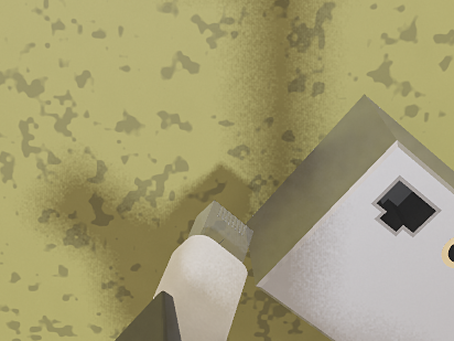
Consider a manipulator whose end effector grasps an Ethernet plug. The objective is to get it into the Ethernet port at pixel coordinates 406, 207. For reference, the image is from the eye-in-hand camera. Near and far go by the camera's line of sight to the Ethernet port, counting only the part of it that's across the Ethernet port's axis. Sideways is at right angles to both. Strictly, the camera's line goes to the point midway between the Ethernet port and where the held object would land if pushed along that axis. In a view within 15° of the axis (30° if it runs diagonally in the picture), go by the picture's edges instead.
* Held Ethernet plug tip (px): (225, 223)
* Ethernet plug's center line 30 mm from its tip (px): (192, 310)
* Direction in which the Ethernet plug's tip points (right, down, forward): [0.28, -0.67, 0.69]
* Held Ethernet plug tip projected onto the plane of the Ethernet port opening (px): (224, 219)
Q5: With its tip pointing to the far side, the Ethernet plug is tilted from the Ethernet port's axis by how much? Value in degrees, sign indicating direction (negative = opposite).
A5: -4.9
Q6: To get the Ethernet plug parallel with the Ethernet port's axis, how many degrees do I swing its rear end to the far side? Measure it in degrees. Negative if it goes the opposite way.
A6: -4.9
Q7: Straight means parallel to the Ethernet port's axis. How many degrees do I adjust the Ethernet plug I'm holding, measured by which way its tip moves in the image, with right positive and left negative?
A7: -18.9°
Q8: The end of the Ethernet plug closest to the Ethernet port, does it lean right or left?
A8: It leans right.
